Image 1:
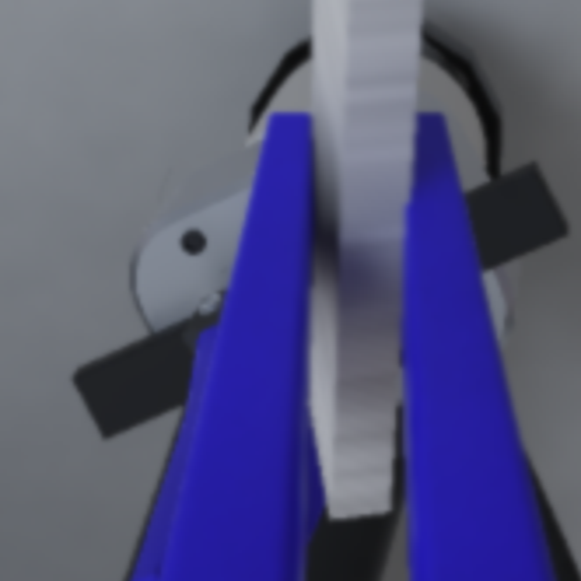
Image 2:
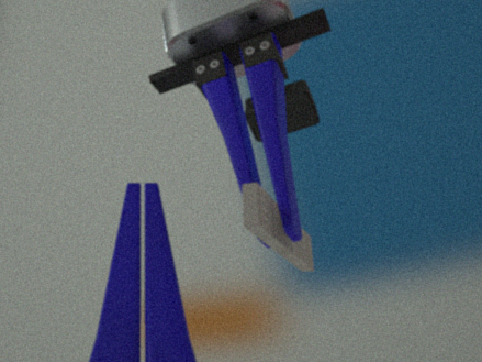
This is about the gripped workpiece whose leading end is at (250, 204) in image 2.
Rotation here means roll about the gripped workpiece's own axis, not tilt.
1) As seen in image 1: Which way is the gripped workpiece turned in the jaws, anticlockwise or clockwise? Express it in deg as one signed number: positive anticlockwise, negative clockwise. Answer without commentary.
+10
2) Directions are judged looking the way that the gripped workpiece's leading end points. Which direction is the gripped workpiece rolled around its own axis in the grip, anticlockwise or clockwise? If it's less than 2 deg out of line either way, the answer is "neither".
Anticlockwise
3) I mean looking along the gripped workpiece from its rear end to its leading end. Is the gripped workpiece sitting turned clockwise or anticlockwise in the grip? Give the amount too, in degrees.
10 deg anticlockwise
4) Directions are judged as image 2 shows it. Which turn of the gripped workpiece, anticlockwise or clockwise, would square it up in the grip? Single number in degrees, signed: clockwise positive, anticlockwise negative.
-10
